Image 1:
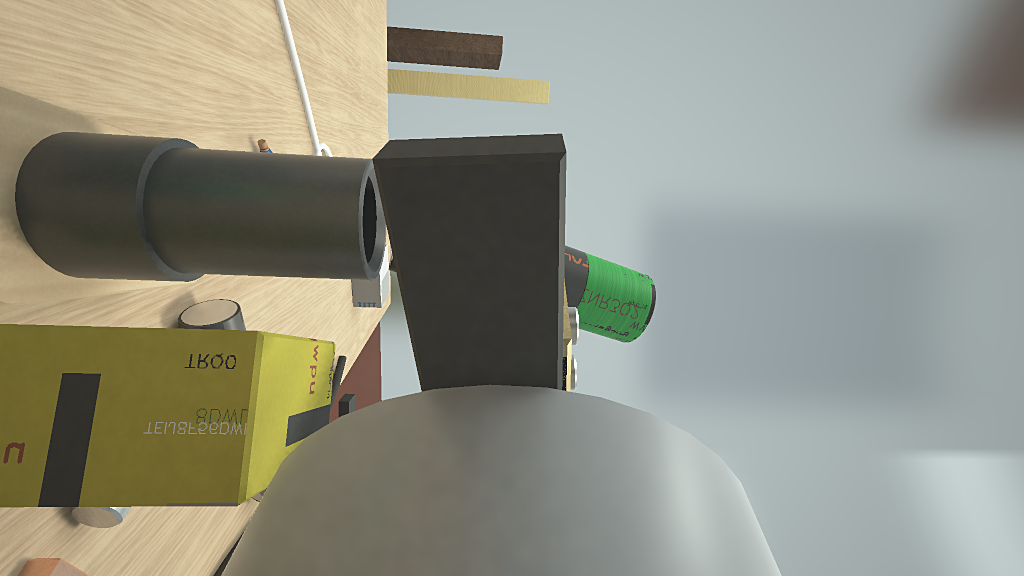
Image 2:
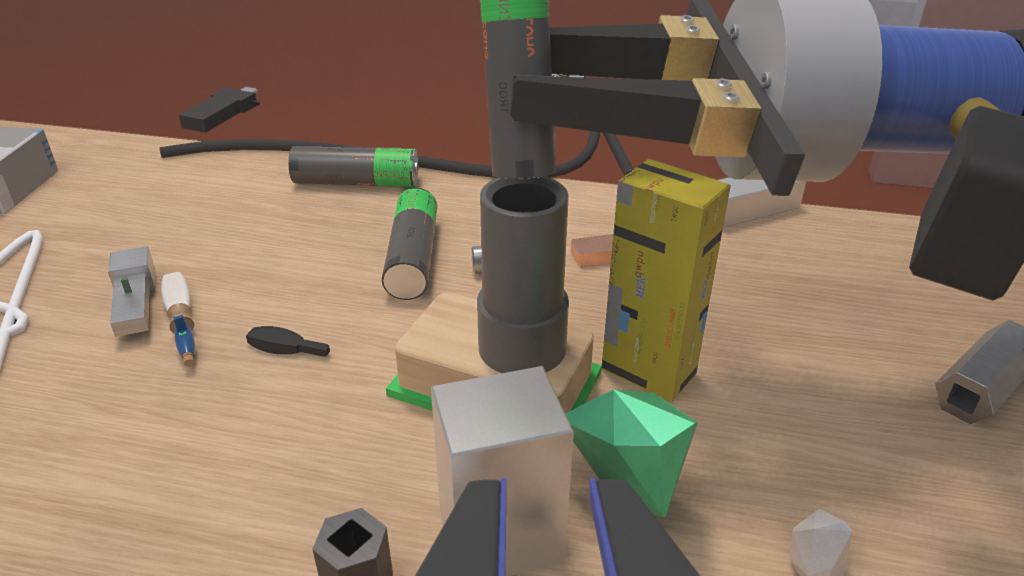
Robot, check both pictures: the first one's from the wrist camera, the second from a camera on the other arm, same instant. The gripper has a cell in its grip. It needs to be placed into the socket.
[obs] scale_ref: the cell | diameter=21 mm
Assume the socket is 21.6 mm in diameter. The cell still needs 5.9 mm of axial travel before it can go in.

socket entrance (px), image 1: (375, 220)
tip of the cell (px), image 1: (400, 229)
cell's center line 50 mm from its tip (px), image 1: (574, 288)
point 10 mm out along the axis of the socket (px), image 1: (416, 222)
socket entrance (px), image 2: (524, 193)
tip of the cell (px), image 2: (524, 174)
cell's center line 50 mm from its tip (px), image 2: (515, 14)
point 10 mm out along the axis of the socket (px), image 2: (524, 166)
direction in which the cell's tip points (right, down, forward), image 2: [0.06, 0.96, 0.28]
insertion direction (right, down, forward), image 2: [0.00, 0.81, 0.58]
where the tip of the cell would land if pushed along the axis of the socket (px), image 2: (524, 190)
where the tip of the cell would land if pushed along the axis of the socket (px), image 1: (376, 228)
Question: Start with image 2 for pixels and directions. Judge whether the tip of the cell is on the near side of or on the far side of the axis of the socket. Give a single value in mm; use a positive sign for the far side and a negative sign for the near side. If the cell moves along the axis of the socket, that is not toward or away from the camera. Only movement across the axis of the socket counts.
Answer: +2.1
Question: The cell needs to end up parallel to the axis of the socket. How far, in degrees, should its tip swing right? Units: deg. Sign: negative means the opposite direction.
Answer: -4
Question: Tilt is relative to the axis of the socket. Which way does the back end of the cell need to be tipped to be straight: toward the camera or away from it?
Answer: The back end needs to be tipped toward the camera.
